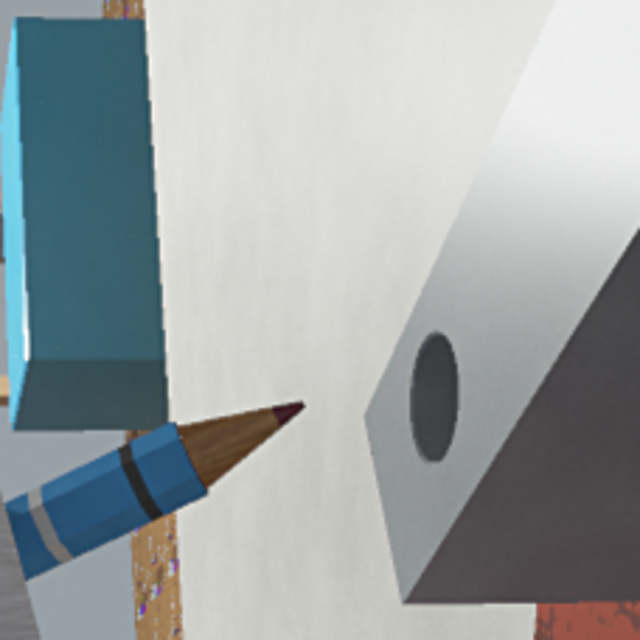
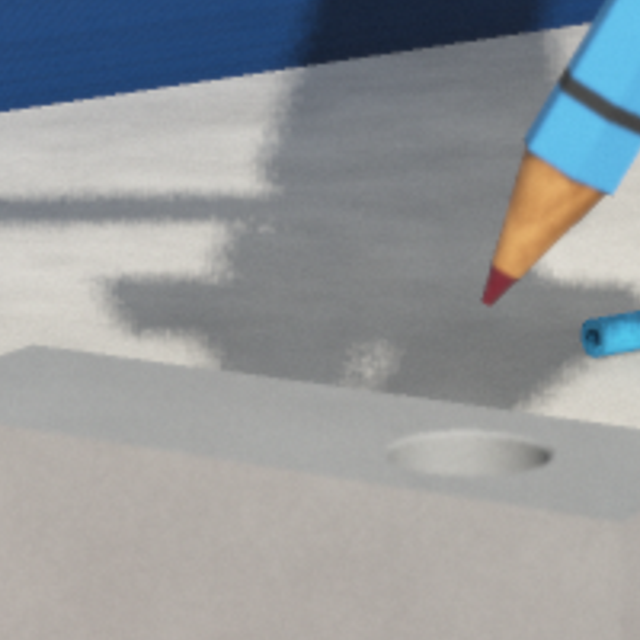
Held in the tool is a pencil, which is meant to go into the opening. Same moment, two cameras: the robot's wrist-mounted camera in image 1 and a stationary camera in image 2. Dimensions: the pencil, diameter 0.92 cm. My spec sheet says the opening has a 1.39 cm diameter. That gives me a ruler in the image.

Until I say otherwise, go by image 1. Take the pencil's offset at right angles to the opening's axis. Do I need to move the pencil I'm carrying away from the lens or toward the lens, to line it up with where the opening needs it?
I need to move it toward the lens.
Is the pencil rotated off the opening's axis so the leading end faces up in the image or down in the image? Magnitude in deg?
up, 26°
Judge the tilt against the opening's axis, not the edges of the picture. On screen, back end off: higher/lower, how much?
Lower, 26°
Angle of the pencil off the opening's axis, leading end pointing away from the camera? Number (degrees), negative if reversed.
-15
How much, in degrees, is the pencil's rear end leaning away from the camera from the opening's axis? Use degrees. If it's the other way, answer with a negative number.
+15
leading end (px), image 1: (304, 404)
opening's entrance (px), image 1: (433, 398)
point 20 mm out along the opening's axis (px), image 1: (250, 399)
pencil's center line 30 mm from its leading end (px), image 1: (59, 521)
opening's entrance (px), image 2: (468, 452)
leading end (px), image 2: (486, 303)
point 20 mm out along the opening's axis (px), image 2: (469, 223)
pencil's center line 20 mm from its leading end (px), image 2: (608, 98)
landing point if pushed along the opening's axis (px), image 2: (485, 458)
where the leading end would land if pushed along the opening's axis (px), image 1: (425, 403)
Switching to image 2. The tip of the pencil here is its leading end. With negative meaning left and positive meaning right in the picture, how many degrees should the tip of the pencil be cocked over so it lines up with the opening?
30°
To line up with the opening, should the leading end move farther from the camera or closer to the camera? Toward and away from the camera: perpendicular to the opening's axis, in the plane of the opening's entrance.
farther
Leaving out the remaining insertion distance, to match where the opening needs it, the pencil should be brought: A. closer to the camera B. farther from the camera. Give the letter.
B
